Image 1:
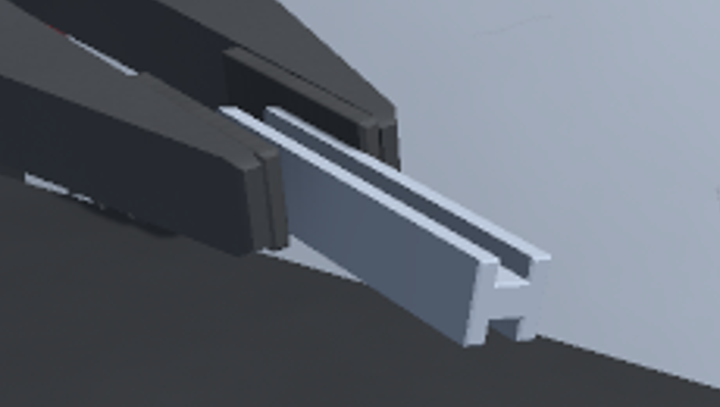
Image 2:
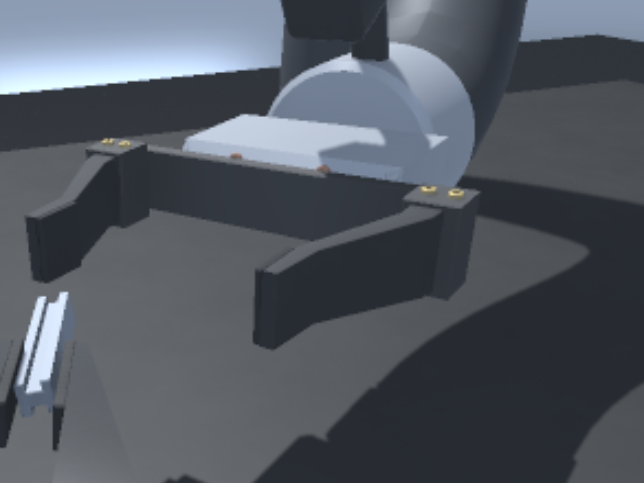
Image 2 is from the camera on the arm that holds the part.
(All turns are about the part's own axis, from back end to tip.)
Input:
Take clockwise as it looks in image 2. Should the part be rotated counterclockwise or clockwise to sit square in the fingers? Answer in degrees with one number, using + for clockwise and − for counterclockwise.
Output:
15

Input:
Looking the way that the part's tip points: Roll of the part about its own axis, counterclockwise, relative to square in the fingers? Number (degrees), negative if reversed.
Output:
15

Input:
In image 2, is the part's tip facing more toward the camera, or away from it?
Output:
Away
